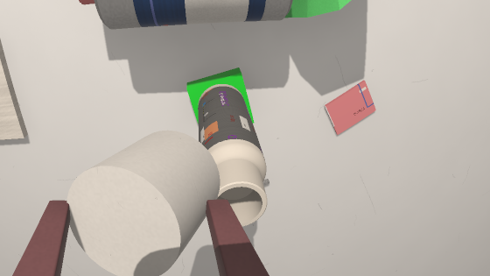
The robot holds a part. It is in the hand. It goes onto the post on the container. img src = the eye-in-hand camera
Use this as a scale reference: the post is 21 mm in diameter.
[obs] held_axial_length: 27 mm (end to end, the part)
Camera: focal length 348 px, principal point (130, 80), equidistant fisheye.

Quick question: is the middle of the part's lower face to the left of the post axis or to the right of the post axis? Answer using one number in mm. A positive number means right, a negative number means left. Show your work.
Leading end at (172, 177), post at (238, 206)
Gap along the axis ≈ 22.4 mm
Pushed straight on, it lands at (176, 137)
Its miss has a component of 57.9 px left
Scale that way ≈ 3.02 px/mm
Offset = 57.9 / 3.02 = 19.2 mm
So: -19.2
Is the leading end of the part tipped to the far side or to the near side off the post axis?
far side
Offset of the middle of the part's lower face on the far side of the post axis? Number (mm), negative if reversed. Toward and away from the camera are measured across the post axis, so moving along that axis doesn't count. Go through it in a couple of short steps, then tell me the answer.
Leading end at (172, 177), post at (238, 206)
Gap along the axis ≈ 22.4 mm
Pushed straight on, it lands at (176, 137)
Its miss has a component of 73.6 px to the near side
Scale that way ≈ 2.49 px/mm
Offset = 73.6 / 2.49 = 29.6 mm
So: -29.6
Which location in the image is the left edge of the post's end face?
(209, 208)
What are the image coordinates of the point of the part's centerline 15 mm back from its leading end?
(146, 202)
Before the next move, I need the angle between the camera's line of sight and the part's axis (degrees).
31
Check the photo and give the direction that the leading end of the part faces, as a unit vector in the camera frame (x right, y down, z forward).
[0.48, -0.12, 0.87]
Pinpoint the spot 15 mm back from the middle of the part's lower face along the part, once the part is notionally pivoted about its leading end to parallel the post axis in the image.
(167, 215)
